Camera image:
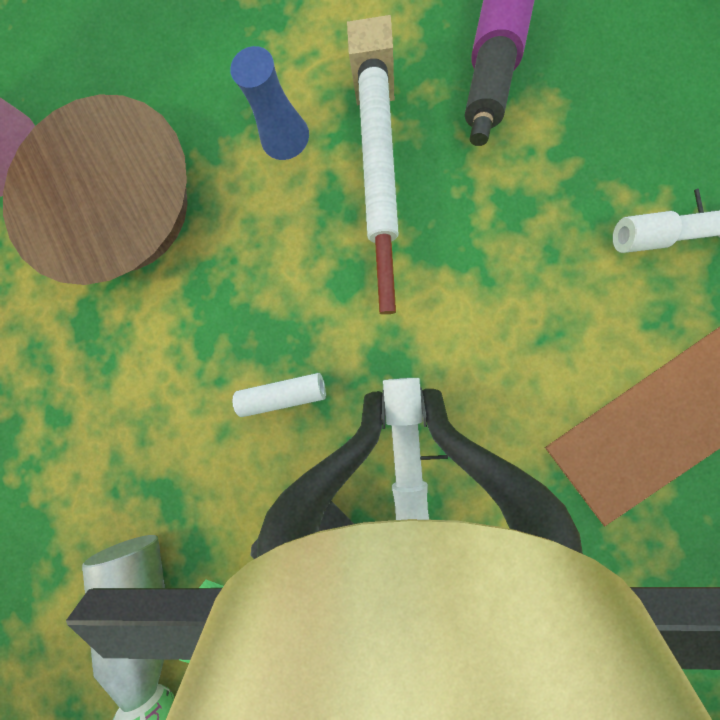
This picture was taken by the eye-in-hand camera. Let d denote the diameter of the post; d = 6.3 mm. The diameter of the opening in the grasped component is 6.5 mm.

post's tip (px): (387, 312)
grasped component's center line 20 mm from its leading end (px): (405, 435)
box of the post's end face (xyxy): [379, 310, 396, 314]
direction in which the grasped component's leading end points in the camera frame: [-0.08, -1.00, 0.05]
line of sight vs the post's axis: 77°
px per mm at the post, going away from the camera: 0.6
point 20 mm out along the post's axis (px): (391, 366)
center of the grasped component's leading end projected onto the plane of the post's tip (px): (396, 310)
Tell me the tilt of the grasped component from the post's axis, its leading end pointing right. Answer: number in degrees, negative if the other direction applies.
-1
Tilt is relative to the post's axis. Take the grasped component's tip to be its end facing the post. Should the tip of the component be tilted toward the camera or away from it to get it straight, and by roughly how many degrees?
Away from the camera, 3°
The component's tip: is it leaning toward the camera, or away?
toward
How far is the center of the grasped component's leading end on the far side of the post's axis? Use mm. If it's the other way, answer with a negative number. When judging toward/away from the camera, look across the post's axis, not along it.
-3.2
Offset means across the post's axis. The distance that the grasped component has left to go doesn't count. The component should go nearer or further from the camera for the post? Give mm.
Further, 3.2 mm.
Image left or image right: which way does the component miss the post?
Image right
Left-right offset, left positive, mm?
-3.3 mm
